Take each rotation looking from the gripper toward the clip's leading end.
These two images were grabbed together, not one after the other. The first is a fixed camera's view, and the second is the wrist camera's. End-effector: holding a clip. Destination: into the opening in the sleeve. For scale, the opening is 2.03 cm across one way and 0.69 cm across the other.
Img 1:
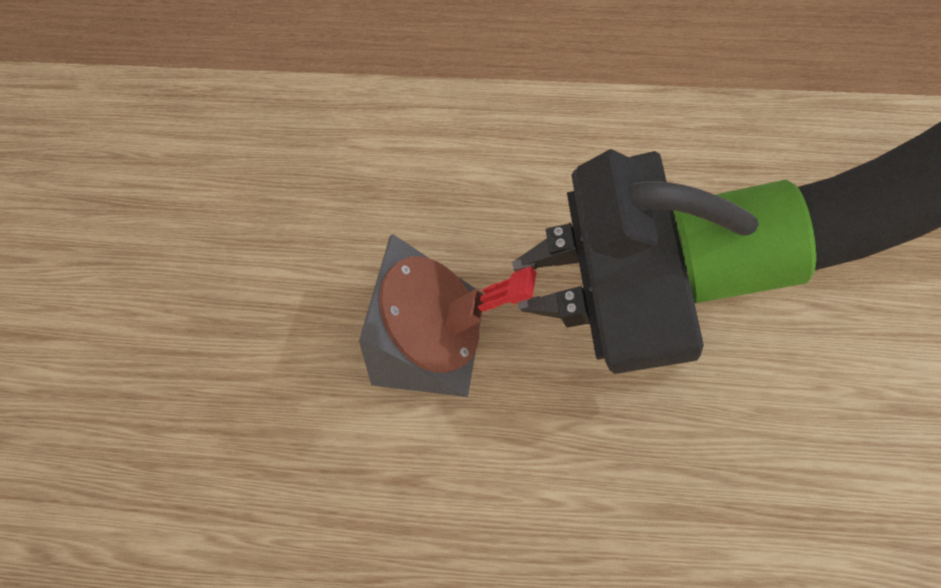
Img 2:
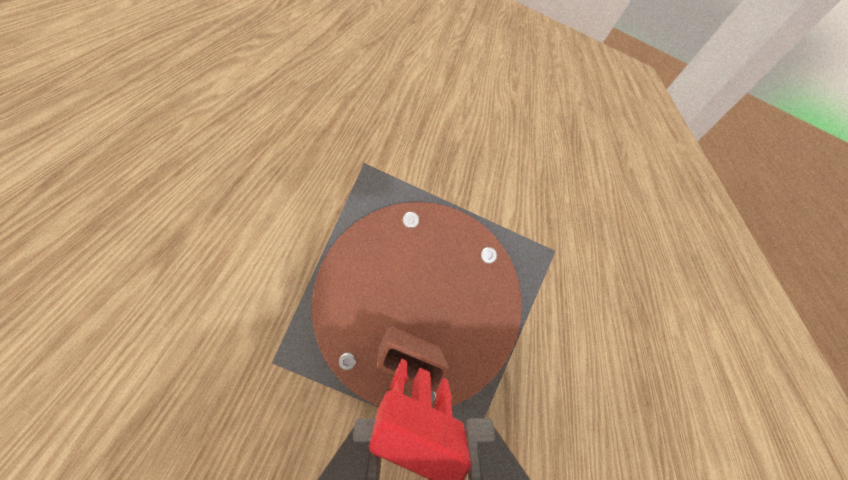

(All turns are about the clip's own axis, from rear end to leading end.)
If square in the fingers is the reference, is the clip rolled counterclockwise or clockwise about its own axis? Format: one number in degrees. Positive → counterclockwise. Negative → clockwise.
-25.6

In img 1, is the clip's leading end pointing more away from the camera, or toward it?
away

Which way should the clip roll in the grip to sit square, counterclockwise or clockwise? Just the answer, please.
counterclockwise
